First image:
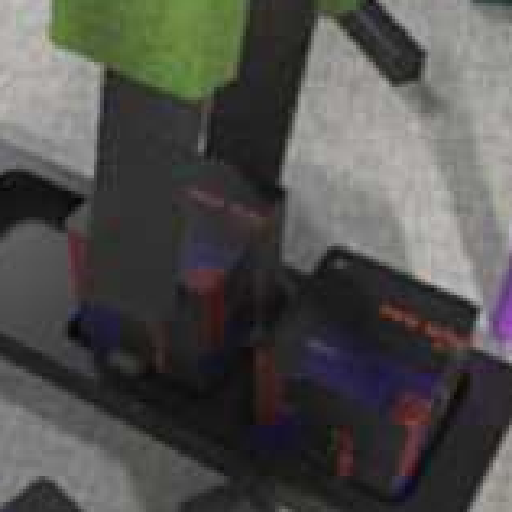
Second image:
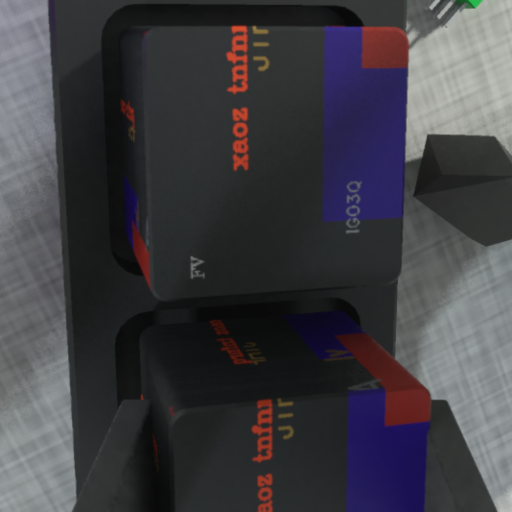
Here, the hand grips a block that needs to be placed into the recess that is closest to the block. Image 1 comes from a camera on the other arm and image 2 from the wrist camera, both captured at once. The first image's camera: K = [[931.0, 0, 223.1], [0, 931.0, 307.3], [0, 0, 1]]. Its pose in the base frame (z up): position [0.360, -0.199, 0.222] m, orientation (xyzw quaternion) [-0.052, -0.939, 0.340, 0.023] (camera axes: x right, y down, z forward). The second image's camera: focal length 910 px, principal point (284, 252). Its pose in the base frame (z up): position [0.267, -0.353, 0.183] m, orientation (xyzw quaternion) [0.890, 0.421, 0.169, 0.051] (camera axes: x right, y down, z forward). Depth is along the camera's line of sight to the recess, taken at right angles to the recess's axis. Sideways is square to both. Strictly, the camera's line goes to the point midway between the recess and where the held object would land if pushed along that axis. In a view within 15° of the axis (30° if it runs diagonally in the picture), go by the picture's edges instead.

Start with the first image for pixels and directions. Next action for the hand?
It's lined up and straight, so guide it straight in.
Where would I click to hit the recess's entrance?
(178, 311)
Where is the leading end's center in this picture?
(182, 311)
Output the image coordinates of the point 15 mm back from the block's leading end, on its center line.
(181, 276)
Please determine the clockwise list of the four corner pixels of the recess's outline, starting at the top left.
(154, 226), (296, 290), (206, 412), (55, 334)
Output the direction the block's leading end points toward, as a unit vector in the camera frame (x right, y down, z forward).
[-0.01, 0.64, 0.77]
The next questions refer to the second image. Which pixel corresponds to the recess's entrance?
(242, 421)
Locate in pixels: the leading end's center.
(248, 417)
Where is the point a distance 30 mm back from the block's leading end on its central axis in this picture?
(286, 487)
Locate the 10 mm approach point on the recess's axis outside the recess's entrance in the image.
(253, 442)
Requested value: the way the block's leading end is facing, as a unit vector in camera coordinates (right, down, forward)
[-0.26, -0.23, 0.94]
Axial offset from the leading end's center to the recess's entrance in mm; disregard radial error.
2.2 mm
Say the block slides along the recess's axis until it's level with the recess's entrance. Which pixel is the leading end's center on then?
(245, 412)
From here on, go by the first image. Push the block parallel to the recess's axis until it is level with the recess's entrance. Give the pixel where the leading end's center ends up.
(182, 316)
